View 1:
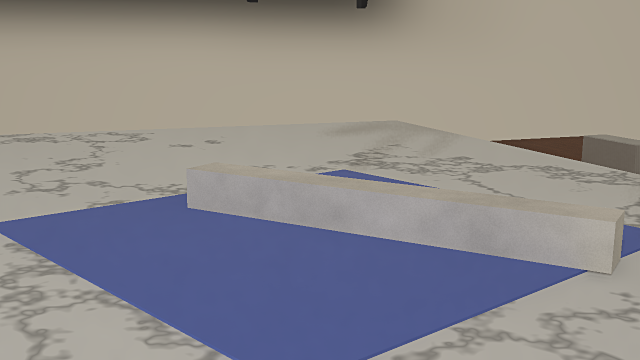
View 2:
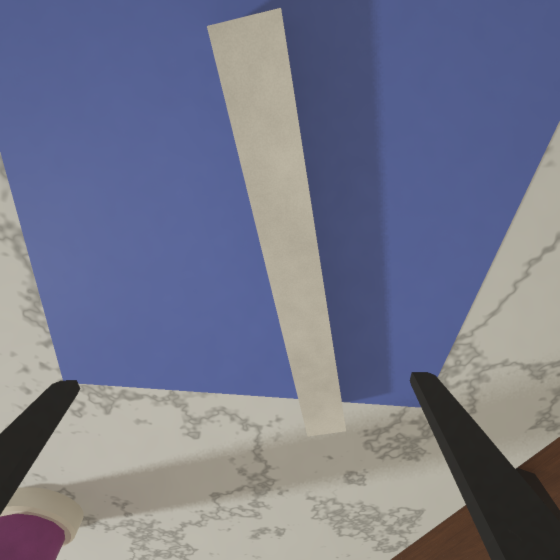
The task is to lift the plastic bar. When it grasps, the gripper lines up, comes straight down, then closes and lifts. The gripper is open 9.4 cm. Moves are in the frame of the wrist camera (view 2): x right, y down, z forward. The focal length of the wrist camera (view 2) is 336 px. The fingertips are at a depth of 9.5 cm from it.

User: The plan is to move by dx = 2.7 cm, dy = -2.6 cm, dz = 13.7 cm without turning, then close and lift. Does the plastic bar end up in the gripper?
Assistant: Yes
